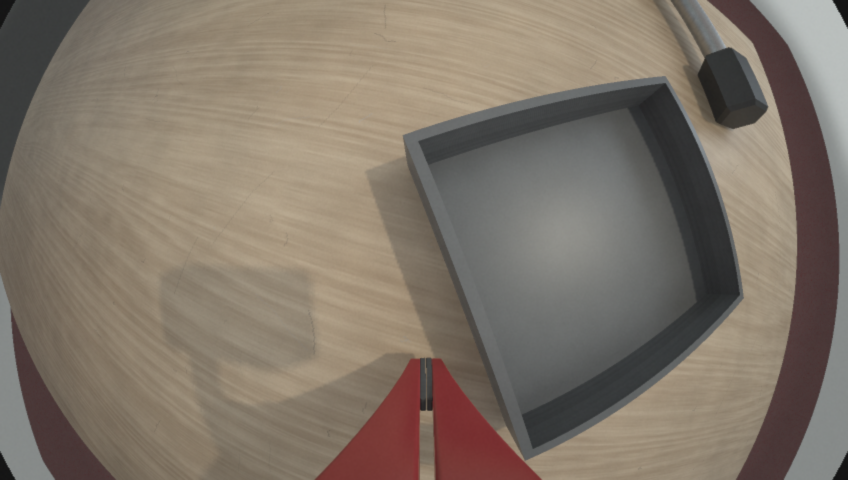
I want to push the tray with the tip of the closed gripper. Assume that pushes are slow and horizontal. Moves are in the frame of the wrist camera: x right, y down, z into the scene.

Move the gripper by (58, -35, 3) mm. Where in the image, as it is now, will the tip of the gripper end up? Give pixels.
(576, 264)

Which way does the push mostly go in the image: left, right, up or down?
right

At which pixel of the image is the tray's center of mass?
(609, 239)

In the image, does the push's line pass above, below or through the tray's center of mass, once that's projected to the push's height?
Through it

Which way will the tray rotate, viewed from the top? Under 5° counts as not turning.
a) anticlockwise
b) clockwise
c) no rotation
c

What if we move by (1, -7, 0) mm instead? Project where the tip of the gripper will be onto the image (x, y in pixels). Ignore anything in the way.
(429, 345)

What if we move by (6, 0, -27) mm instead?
(447, 401)
